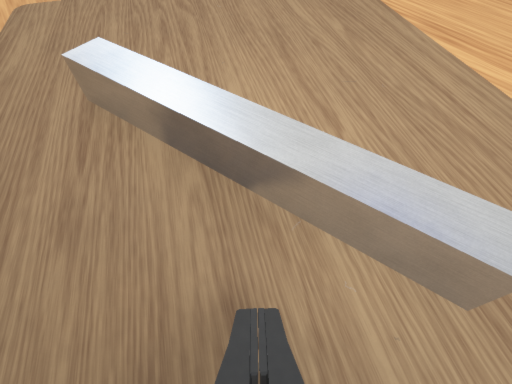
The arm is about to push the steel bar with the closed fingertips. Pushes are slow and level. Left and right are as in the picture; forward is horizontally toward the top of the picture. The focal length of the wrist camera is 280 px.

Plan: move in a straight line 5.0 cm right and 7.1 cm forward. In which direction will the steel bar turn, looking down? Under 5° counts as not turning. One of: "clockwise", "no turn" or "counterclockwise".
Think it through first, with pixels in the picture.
The push goes from (257, 313) to (366, 146).
In the picture, it goes mostly up.
The center of mass is at (238, 140).
The push's line passes right of the center of mass.
Pushing up, right of the center of mass, turns it counterclockwise.
Answer: counterclockwise
